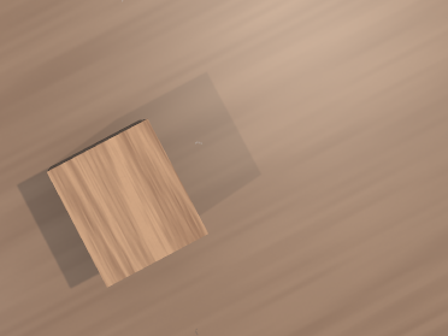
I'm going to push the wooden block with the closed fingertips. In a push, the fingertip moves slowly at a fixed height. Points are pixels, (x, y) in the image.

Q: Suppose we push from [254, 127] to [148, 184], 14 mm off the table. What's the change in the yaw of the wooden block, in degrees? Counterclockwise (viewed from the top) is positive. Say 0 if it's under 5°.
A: 0
